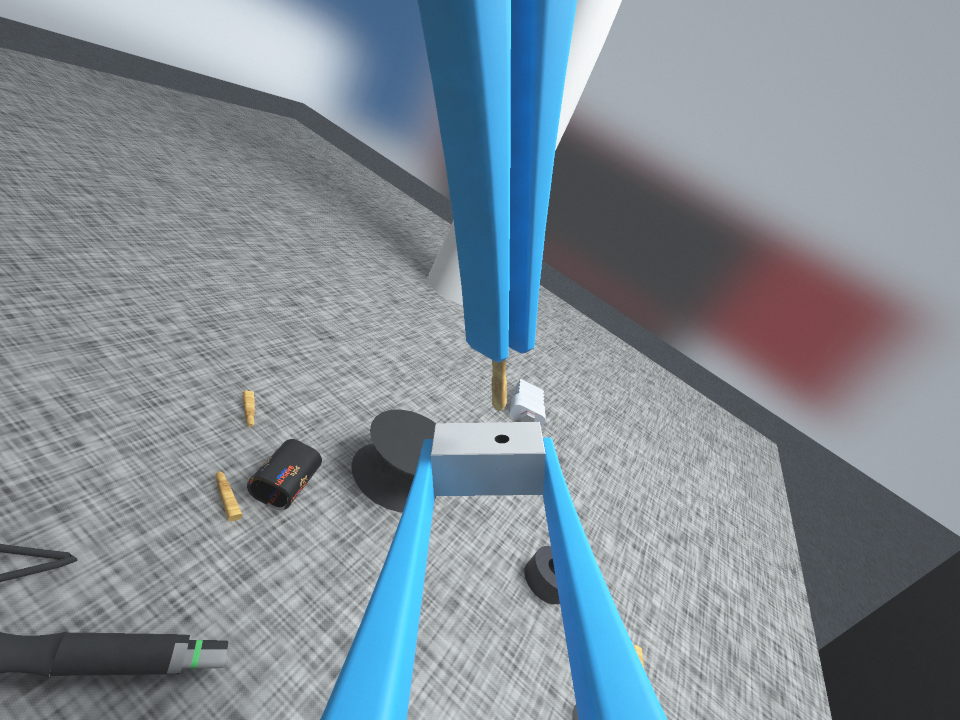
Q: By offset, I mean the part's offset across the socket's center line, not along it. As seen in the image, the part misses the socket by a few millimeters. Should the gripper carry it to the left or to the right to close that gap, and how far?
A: To the right, 1 mm
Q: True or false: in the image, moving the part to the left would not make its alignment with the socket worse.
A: False
